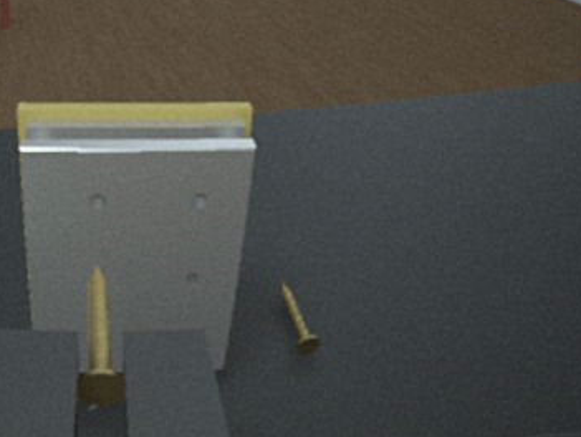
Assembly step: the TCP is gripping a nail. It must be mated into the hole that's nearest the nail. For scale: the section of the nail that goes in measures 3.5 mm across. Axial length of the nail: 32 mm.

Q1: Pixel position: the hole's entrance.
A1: (97, 201)
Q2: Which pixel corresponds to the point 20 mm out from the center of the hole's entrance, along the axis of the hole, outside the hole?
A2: (97, 255)
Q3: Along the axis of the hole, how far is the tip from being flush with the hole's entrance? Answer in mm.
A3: 24 mm
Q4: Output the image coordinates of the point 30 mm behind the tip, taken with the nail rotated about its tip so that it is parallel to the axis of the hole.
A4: (95, 384)
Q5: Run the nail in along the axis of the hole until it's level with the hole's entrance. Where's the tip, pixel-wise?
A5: (97, 201)
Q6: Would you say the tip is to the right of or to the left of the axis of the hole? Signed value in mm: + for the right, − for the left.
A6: 0
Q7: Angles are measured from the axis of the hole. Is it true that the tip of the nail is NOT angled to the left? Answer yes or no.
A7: no
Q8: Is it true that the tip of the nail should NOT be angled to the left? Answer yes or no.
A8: yes
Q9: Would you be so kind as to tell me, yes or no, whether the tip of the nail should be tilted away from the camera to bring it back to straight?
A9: No
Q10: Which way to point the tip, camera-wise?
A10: Toward the camera.
